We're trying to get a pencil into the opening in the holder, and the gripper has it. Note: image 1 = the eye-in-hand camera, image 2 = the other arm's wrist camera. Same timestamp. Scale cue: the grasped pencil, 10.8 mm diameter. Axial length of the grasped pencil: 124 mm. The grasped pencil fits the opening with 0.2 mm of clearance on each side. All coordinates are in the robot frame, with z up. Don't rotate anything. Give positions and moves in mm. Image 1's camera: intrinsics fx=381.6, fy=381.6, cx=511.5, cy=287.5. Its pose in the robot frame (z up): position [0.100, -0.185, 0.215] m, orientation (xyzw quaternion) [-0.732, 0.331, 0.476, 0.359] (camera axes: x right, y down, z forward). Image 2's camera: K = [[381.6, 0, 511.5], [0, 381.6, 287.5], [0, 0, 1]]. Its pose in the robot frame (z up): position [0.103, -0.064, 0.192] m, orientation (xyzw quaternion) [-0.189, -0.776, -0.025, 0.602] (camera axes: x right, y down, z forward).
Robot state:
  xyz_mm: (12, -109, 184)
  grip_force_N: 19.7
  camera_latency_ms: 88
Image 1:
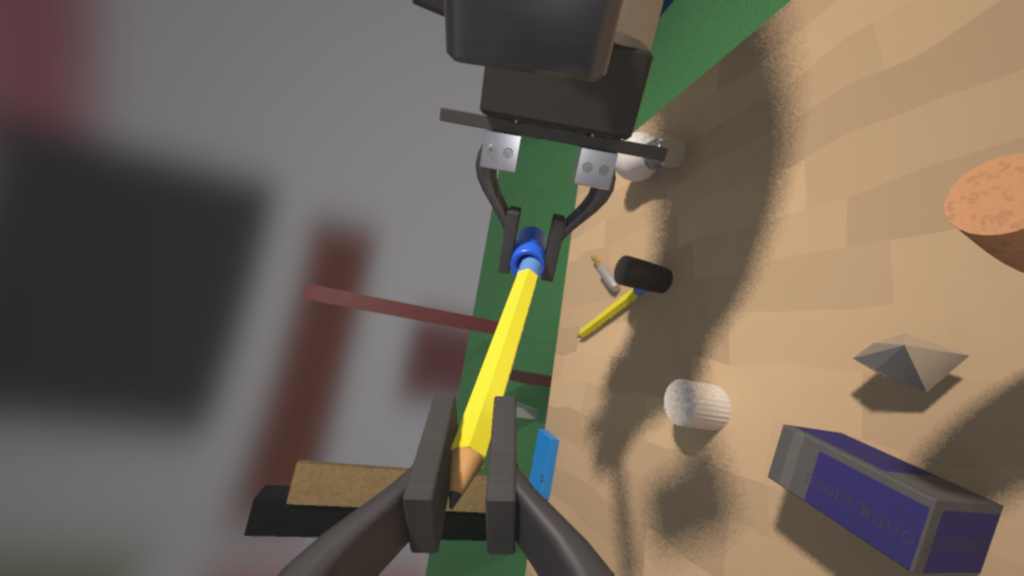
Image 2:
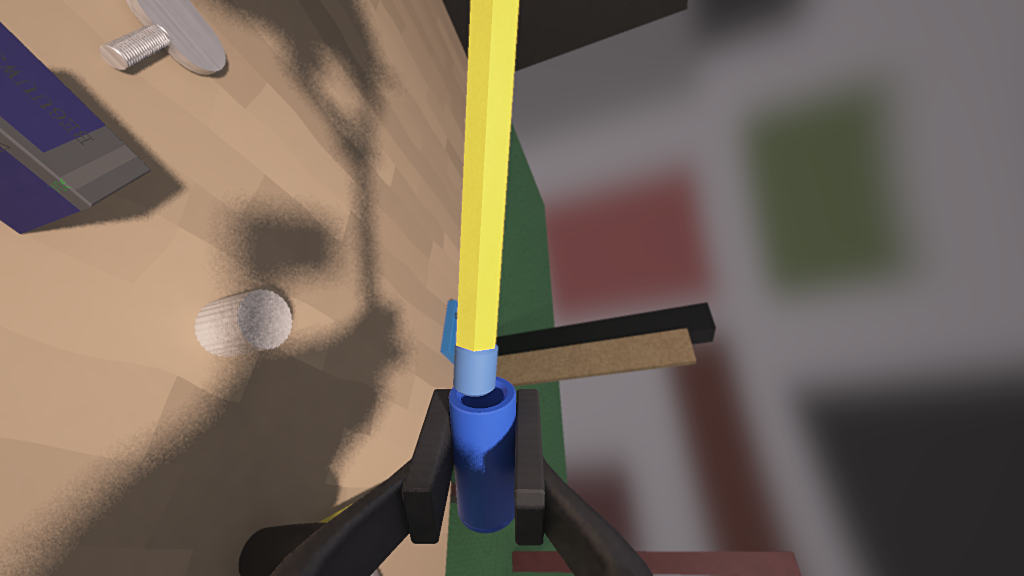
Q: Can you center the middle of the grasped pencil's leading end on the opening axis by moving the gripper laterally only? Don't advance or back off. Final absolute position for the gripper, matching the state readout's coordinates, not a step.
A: (10, -109, 186)

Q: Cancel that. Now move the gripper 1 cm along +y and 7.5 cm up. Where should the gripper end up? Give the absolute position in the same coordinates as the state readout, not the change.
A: (12, -99, 259)
